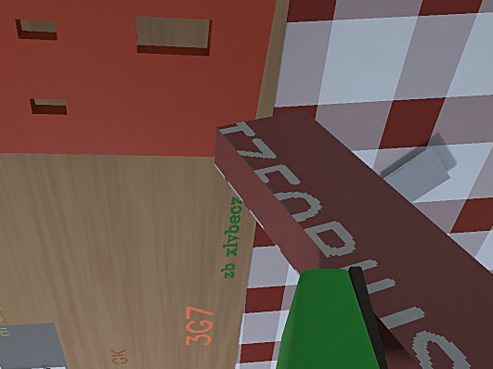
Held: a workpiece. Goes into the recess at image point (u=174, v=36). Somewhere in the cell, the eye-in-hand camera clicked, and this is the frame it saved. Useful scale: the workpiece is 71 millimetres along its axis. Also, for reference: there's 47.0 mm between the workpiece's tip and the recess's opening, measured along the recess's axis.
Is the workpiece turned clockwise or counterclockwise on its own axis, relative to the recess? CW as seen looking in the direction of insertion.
counterclockwise

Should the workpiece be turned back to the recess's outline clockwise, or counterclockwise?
clockwise

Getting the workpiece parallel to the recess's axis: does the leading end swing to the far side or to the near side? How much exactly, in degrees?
5.3° to the far side

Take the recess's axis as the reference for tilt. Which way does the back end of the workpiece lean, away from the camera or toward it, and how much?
Away from the camera, 5.3 degrees.

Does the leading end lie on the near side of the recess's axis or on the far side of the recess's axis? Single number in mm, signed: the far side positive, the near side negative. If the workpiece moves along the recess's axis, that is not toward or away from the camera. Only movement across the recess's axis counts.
5

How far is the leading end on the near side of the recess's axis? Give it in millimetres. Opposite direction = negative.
-5

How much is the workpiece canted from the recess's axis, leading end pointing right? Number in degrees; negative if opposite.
-16.1

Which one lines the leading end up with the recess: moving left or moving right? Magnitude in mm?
12 mm left
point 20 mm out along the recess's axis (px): [179, 69]
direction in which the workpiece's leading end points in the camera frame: [-0.37, -0.69, 0.62]
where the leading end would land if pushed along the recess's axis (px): [225, 43]
